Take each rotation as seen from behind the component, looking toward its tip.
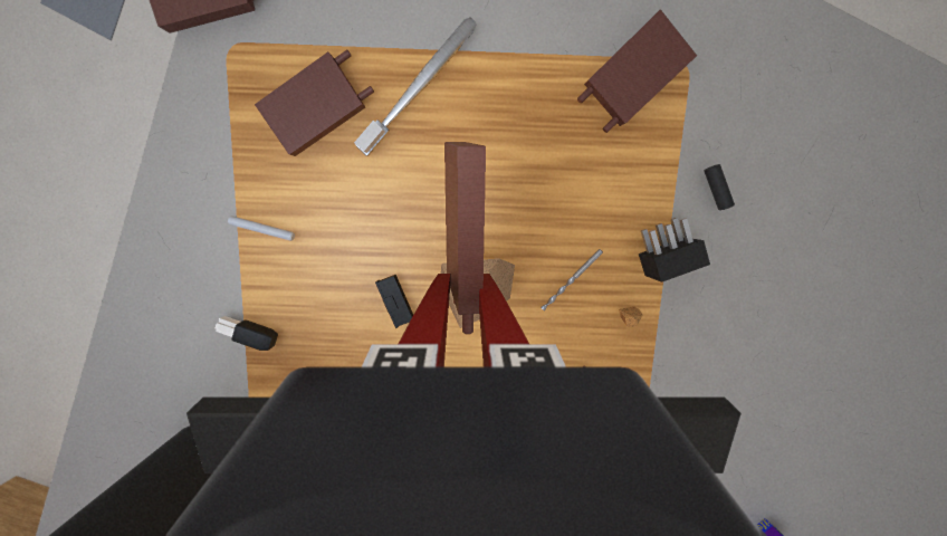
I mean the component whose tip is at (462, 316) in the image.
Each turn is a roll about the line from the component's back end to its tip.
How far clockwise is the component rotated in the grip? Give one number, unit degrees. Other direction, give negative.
-9
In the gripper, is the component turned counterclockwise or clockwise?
Counterclockwise
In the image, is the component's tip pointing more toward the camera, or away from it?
Away
